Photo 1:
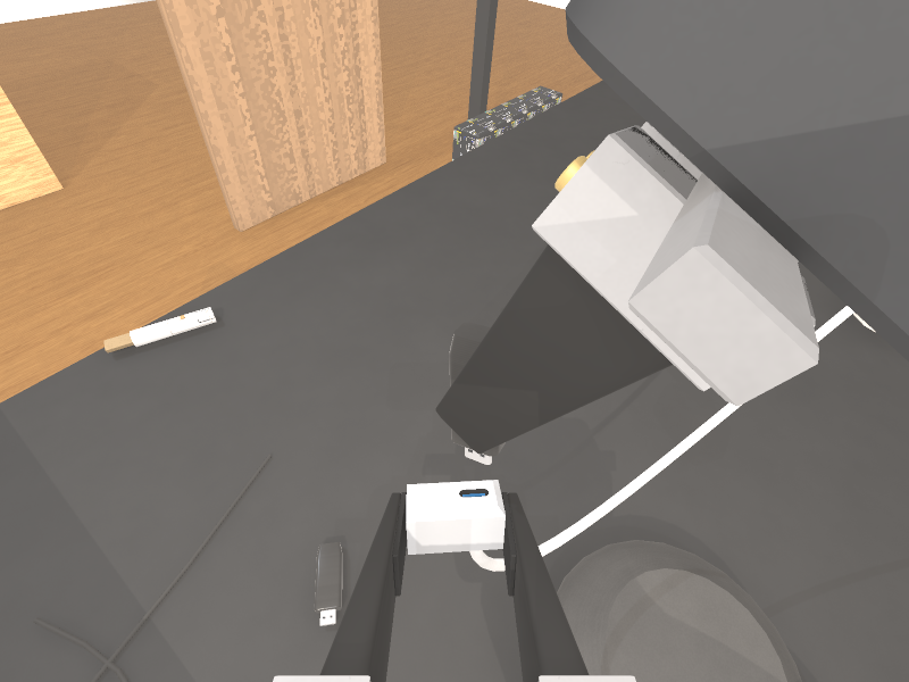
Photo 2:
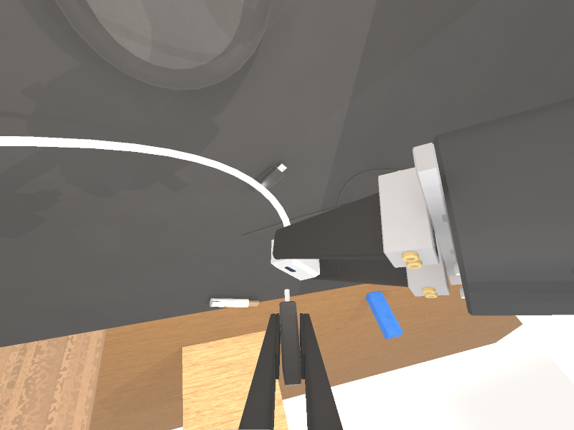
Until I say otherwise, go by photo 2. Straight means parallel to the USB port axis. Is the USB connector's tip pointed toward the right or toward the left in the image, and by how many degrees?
Toward the left, 4°
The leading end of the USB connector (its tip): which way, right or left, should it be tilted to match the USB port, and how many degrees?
Right, 4°
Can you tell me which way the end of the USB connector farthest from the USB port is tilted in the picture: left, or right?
Right
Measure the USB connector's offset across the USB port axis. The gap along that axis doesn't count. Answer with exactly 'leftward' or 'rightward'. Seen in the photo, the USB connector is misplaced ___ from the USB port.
leftward
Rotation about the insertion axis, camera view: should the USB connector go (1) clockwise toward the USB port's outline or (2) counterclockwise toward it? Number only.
2
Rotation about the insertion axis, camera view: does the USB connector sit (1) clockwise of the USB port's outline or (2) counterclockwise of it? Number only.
1
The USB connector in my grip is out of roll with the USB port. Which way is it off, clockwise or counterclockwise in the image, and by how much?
Clockwise, by 33°.
